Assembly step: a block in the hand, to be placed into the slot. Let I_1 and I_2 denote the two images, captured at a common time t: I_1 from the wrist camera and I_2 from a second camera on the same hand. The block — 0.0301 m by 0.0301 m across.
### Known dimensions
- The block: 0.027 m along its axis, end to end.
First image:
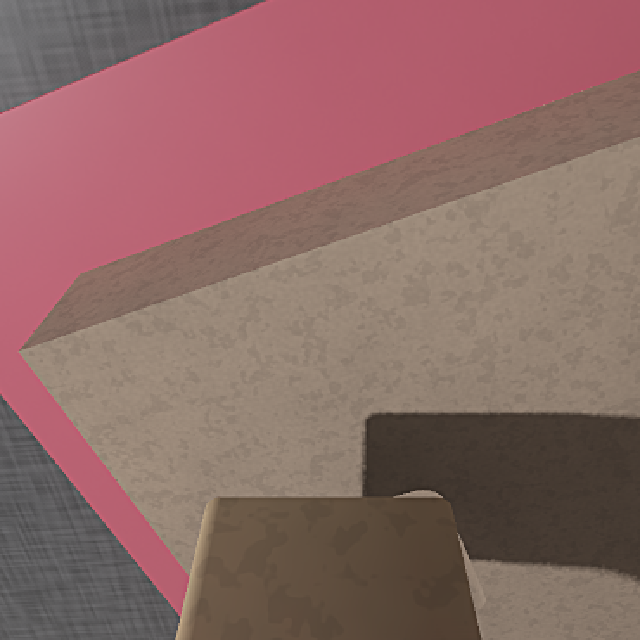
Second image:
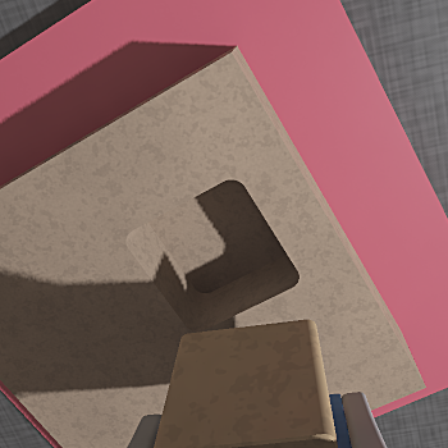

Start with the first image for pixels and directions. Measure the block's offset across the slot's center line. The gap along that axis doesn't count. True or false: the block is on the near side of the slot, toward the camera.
True
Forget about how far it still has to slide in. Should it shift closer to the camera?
No
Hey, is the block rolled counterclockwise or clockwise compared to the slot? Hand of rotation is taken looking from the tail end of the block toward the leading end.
Clockwise
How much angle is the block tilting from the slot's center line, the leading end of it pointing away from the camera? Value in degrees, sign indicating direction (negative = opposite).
0.0
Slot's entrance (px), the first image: [372, 574]
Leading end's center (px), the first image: [328, 575]
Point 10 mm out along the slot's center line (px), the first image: [376, 636]
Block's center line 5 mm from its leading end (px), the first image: [328, 614]
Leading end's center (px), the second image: [257, 379]
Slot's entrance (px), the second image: [213, 260]
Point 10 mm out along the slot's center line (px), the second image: [208, 284]
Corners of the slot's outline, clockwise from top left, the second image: [120, 237], [237, 174], [304, 282], [192, 335]
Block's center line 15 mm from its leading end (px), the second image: [256, 443]
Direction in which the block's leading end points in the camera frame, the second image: [0.01, -0.28, 0.96]
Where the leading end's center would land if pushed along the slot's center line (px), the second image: [257, 331]
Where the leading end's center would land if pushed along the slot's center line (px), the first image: [328, 479]
